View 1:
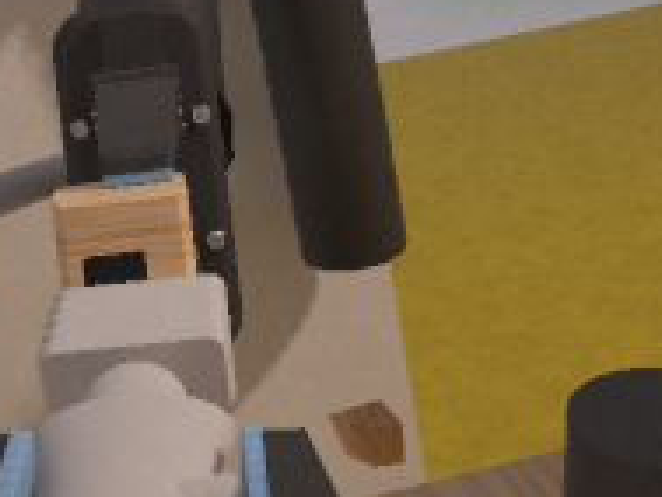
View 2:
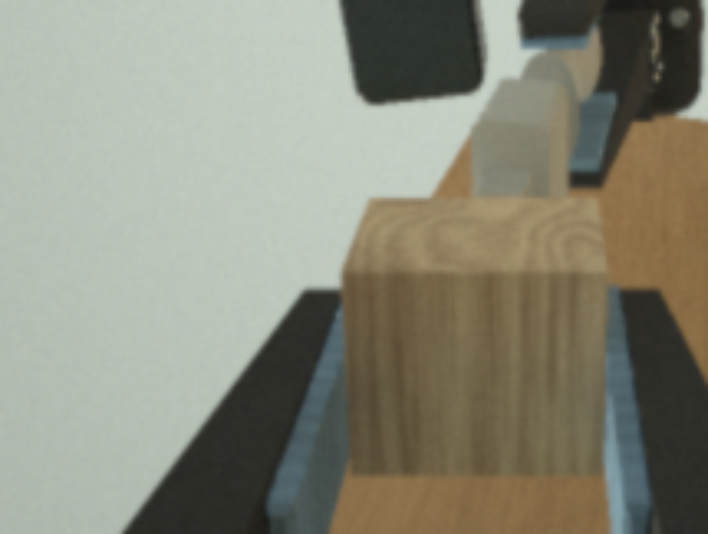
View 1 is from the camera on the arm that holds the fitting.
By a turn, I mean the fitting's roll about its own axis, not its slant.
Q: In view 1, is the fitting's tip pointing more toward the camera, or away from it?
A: Away
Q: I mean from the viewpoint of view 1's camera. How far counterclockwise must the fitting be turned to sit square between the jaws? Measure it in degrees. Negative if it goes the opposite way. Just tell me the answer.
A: -5
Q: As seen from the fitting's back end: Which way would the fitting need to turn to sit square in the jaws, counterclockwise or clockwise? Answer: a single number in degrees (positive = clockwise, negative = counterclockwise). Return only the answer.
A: 5
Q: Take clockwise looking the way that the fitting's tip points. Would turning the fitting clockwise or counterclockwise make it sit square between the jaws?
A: Clockwise
